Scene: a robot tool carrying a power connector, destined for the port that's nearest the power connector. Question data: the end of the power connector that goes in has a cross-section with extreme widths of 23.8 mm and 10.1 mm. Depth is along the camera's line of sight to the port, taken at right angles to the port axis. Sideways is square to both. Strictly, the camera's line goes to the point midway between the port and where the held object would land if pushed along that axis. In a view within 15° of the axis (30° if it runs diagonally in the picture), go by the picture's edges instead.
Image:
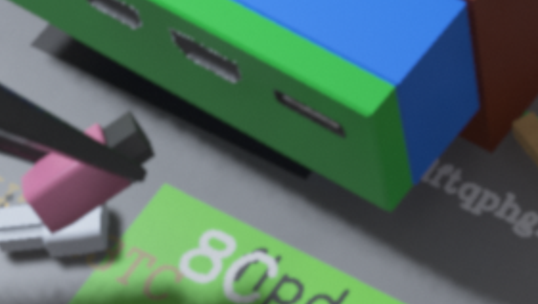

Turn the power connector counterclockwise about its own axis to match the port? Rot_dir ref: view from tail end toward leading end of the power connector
No

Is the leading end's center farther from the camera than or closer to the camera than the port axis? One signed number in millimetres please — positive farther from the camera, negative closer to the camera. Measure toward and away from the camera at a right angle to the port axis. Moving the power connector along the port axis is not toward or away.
-3.7

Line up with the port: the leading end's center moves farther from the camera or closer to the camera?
Farther

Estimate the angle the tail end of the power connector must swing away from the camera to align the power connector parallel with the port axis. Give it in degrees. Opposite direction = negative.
-24

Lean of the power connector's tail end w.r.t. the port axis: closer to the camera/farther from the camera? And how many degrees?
Farther, 24°

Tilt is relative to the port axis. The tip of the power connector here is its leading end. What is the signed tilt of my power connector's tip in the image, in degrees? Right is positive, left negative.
14°

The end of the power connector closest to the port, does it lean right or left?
It leans right.
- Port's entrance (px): (206, 57)
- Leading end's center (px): (143, 134)
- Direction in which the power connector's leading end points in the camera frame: [0.82, -0.56, 0.08]
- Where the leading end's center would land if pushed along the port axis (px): (213, 57)
